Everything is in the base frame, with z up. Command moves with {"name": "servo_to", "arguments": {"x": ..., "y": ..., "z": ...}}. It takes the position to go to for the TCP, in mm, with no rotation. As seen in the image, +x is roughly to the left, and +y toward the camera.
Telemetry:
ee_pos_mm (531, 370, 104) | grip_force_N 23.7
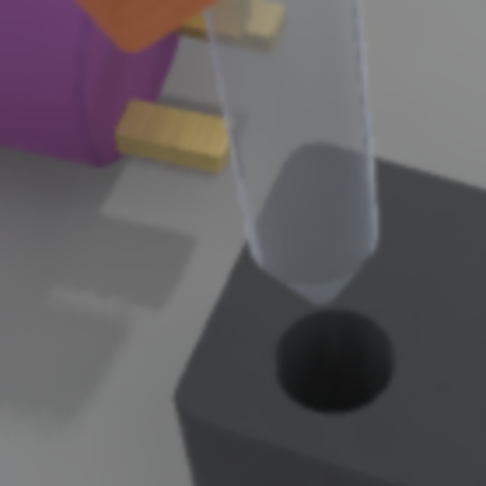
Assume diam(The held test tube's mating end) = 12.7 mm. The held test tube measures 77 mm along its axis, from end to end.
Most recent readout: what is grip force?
23.7 N

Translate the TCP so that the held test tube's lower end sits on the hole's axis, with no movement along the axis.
{"name": "servo_to", "arguments": {"x": 530, "y": 371, "z": 104}}

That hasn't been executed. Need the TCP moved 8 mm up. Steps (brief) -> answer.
Now at (531, 370, 104)
Move by (0, 0, 8)
x: 531 + 0 = 531
y: 370 + 0 = 370
z: 104 + 8 = 112
So: {"name": "servo_to", "arguments": {"x": 531, "y": 370, "z": 112}}
